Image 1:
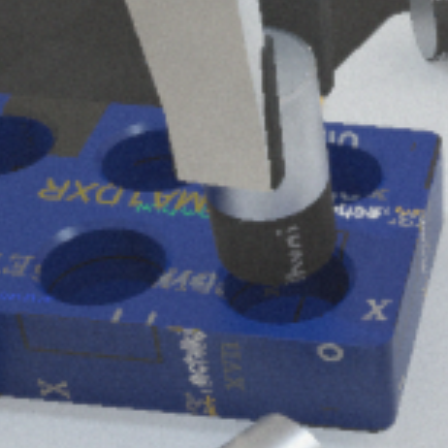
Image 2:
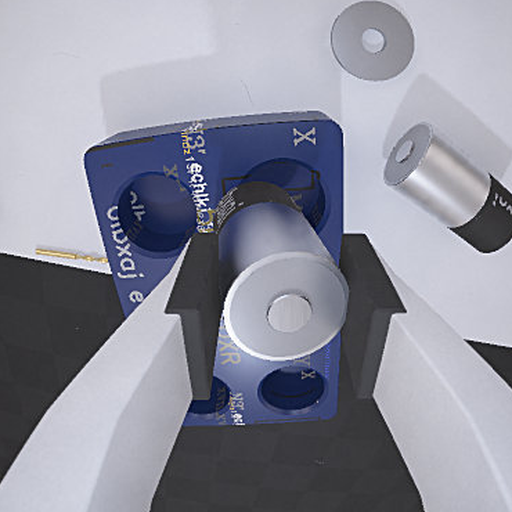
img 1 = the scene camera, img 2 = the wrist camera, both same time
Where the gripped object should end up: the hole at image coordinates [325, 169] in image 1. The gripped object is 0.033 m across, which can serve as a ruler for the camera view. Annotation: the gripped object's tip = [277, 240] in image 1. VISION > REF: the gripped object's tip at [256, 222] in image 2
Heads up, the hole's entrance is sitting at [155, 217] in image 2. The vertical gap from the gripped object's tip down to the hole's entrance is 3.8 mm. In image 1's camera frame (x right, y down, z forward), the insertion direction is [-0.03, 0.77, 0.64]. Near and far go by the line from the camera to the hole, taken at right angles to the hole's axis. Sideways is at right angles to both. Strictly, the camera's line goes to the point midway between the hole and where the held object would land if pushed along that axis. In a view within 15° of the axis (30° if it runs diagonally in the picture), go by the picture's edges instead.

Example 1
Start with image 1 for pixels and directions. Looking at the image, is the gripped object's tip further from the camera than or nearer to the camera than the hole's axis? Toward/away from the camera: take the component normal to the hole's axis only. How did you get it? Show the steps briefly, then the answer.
Image 1: tip at [277, 240], hole at [325, 169]
Image 2: tip at [256, 222], hole at [155, 217]
Let g be the gap along the axis, d the offset away from image 1's camera, and s the offset to the right in image 1
s ≈ -15.3 mm
In image 1 it looks -18.6 mm out along the axis: 0.82 g + 0.58 d + 0.01 s = -18.6
In image 2 it looks 32.9 mm across the axis (right is positive): -0.53 d - 0.85 s = 32.9
Solving: g = 4.1 mm, d = -37.5 mm
=> nearer
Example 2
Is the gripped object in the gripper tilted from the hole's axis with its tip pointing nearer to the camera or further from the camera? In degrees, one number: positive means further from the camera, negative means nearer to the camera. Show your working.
Tip at [277, 240]
10 mm back along its center line: [272, 215]
If it were straight, that would be at [274, 211]
The difference has a component of 3.2 px nearer to the camera
At about 2.23 px/mm, that's 3.2 / 2.23 = 1.4 mm
Its rear end leans asin(1.4 / 10) = 8° that way, so its tip points further from the camera
=> 8
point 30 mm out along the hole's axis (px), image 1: [319, 82]
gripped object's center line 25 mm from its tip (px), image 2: [266, 250]
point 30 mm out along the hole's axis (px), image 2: [134, 249]
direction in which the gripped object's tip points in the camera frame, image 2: [-0.15, -0.51, 0.84]
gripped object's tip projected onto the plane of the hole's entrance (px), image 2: [256, 218]
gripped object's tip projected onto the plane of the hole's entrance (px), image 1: [278, 251]
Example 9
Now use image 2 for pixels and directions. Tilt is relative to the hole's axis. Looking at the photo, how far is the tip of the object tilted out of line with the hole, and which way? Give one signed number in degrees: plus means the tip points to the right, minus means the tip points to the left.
-8°
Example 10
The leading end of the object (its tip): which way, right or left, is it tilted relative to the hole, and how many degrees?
Left, 8°
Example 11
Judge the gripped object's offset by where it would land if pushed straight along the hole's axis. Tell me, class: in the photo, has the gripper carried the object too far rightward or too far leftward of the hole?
It has carried it too far rightward.
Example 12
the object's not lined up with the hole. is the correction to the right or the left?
to the left
